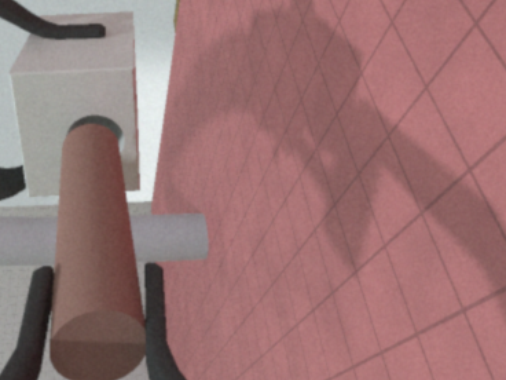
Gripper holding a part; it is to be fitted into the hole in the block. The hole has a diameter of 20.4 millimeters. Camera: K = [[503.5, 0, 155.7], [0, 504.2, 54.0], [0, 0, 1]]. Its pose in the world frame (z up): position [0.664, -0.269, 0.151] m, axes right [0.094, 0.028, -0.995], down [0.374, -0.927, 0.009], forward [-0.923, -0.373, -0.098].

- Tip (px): (90, 149)
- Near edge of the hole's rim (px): (98, 115)
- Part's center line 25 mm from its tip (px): (92, 195)
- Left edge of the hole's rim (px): (65, 137)
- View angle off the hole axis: 32°
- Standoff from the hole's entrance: 11.4 mm
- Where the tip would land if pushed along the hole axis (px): (93, 131)
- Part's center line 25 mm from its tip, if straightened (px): (84, 199)

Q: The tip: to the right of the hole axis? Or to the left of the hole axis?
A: Left

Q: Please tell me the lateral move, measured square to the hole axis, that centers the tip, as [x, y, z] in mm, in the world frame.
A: [0.0, -3.8, -0.6]

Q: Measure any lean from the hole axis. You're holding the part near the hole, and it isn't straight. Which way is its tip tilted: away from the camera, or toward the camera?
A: away

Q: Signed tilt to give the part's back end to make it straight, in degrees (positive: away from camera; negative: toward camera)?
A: +3°

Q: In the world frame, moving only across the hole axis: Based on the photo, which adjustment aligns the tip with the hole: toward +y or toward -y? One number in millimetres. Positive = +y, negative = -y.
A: -3.8

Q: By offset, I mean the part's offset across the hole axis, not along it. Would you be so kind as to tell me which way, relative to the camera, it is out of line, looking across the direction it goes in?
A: Toward the camera

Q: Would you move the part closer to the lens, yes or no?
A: No

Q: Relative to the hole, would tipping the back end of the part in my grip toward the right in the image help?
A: No
